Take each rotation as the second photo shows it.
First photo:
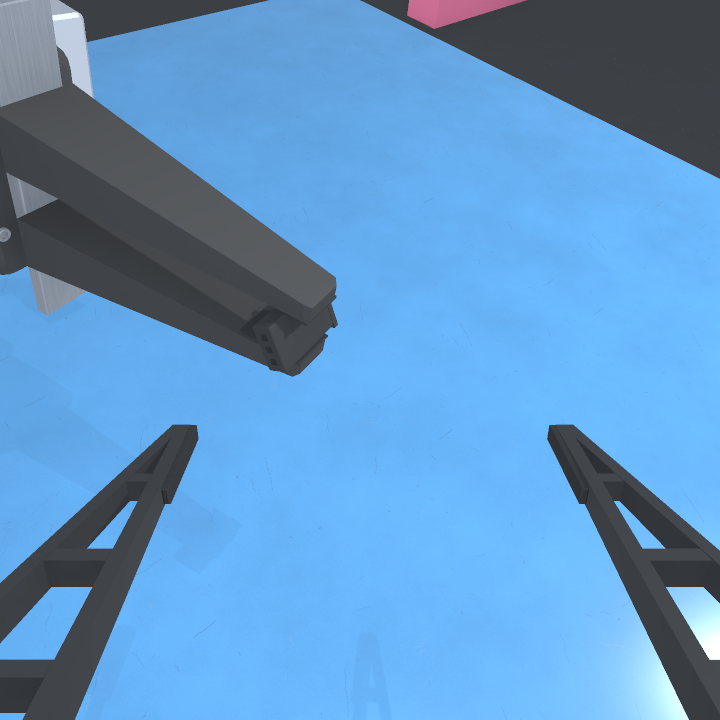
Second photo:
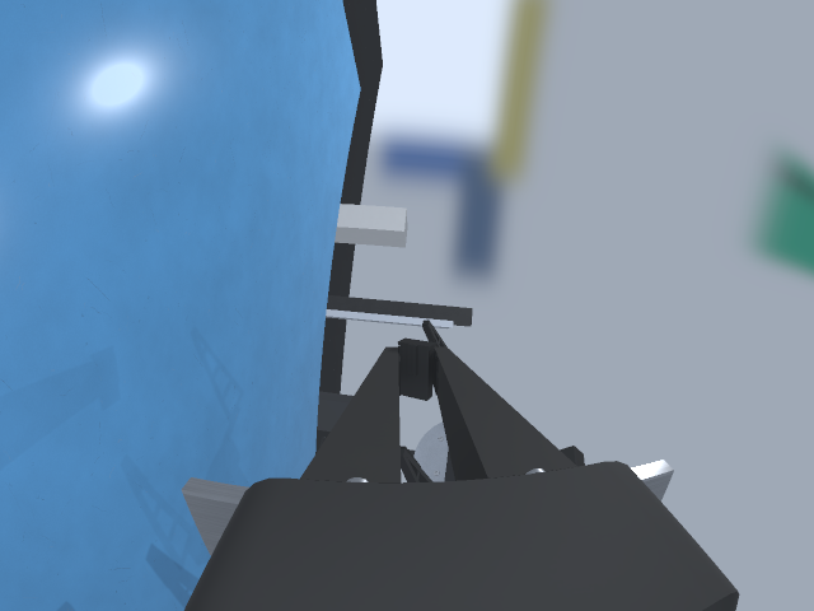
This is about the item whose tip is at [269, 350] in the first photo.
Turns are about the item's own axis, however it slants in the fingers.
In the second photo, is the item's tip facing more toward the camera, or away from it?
Away
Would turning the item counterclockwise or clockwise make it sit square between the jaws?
Counterclockwise
